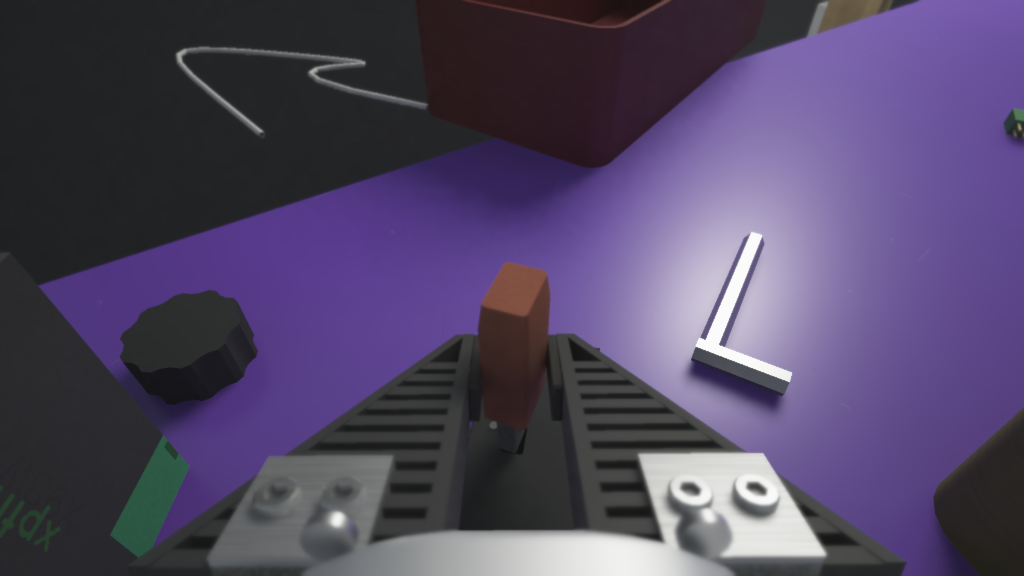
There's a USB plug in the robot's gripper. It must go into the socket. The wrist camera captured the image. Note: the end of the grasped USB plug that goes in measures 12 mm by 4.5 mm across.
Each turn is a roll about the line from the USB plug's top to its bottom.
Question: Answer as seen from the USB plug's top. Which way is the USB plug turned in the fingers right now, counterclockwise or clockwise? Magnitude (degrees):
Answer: Clockwise, 20.3°

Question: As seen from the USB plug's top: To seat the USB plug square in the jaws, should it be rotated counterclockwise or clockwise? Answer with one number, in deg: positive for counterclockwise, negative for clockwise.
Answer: +20.3

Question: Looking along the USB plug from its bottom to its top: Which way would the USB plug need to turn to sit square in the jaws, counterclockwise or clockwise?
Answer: Clockwise

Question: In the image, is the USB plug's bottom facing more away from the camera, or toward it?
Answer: Away
